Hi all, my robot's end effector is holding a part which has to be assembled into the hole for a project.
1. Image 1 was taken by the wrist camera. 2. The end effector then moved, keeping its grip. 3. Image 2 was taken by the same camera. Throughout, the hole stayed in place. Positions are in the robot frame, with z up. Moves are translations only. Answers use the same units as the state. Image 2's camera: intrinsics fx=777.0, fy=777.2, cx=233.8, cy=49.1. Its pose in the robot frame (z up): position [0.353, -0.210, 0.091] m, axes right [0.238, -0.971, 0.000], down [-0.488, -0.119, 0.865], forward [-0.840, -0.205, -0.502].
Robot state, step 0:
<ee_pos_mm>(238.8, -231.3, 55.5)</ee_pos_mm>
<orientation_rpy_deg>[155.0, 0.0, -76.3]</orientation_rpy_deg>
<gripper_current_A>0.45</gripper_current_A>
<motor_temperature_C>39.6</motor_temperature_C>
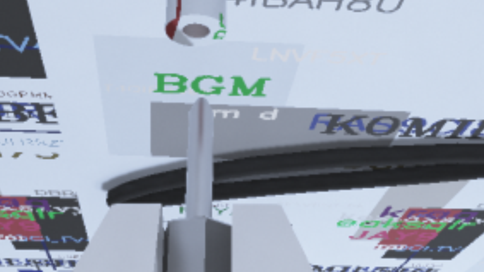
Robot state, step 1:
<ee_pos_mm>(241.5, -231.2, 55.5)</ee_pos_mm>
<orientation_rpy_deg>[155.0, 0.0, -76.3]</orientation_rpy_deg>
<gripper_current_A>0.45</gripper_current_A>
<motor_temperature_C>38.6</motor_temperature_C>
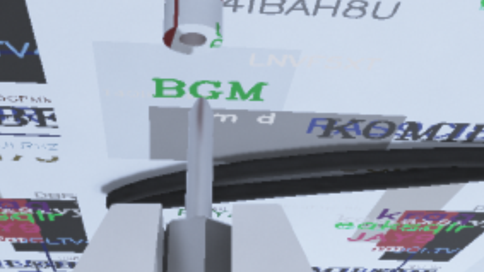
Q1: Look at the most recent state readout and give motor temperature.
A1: 38.6 C
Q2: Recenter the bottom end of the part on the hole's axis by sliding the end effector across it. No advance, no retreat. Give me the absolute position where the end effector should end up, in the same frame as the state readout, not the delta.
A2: (250.3, -227.8, 55.5)
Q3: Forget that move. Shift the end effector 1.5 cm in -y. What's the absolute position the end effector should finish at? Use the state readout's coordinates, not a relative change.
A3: (241.5, -246.2, 55.5)
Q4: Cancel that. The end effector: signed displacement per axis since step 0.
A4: (2.7, 0.1, 0.0)
